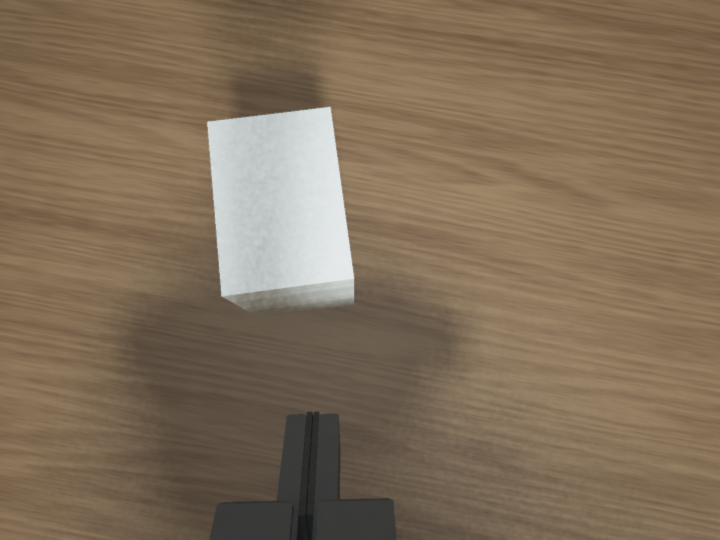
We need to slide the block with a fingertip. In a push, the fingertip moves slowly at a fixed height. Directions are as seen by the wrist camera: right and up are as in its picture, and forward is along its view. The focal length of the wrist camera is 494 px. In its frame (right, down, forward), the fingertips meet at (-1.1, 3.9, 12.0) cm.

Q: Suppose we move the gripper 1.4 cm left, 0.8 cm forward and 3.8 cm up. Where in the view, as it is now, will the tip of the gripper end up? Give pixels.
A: (262, 272)

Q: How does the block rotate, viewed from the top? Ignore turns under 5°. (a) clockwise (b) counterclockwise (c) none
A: a

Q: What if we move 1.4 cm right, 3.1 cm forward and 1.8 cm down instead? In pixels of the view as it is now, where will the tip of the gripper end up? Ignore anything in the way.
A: (369, 455)

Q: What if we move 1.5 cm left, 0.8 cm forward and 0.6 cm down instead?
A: (258, 441)

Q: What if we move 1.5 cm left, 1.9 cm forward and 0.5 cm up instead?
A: (266, 391)

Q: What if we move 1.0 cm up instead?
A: (314, 385)

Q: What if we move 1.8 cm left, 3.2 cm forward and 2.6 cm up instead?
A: (267, 311)
